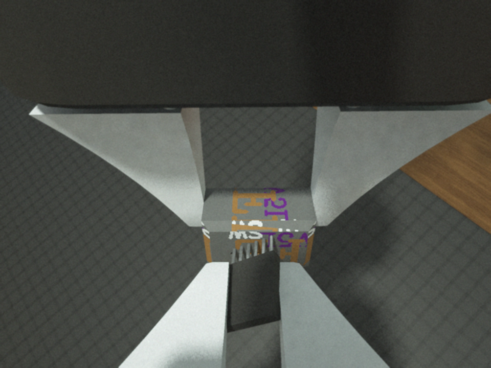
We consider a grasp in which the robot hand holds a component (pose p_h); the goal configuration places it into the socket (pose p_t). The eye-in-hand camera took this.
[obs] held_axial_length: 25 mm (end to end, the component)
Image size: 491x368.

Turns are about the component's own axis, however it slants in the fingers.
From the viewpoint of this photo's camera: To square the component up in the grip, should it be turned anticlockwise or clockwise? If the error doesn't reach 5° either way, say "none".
clockwise
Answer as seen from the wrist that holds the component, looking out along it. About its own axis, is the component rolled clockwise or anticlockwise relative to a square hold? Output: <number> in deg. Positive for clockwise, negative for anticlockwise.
-31.1
